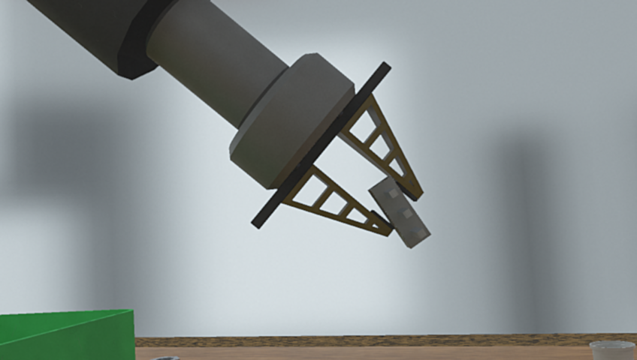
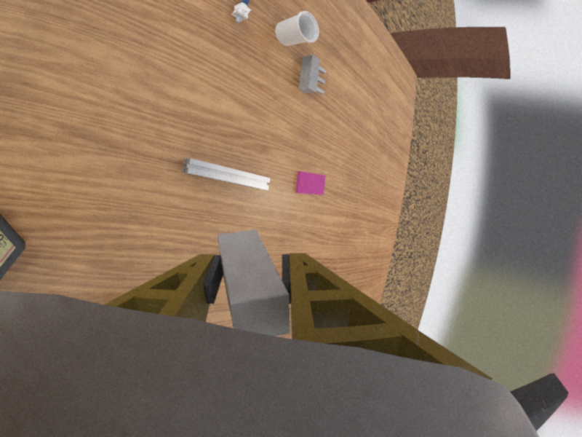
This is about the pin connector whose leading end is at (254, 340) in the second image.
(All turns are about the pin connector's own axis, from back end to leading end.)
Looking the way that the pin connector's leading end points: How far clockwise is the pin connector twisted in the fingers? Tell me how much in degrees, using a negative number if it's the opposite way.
-16
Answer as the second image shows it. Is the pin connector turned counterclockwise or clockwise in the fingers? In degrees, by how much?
Counterclockwise, 16°
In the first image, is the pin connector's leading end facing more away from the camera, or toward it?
Toward
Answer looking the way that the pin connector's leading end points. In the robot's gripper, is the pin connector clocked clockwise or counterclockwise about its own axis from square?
Counterclockwise
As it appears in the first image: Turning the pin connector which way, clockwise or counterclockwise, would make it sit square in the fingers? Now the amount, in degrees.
Counterclockwise, 16°
